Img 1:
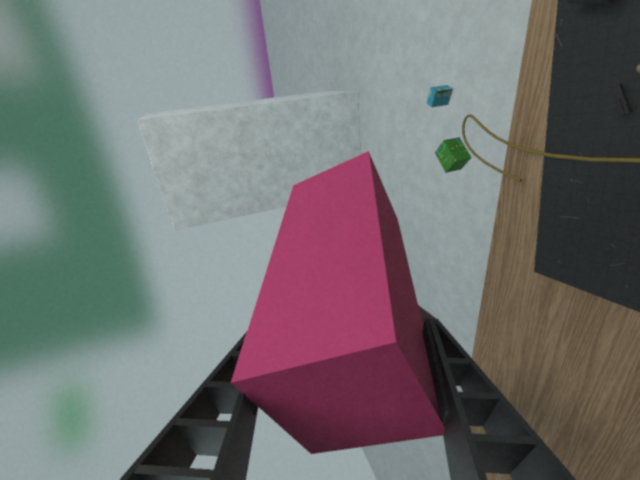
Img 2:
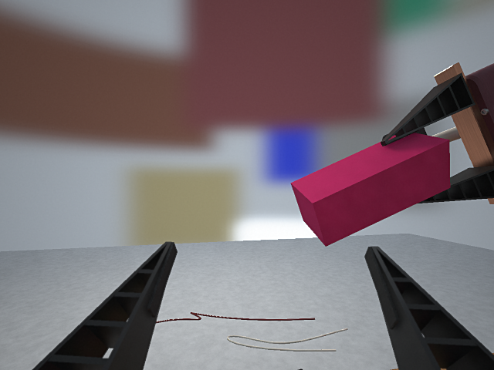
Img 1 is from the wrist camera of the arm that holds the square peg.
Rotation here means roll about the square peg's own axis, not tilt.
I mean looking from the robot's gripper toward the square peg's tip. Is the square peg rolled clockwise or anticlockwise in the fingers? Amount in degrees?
24 deg anticlockwise
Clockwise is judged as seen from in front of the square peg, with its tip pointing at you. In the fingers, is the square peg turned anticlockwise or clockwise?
clockwise
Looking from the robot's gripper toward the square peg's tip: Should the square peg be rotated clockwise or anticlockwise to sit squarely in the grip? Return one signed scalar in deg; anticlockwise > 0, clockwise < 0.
-24
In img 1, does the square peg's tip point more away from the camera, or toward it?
away
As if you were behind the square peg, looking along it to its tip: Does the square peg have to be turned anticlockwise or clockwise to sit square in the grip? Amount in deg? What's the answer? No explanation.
24 deg clockwise
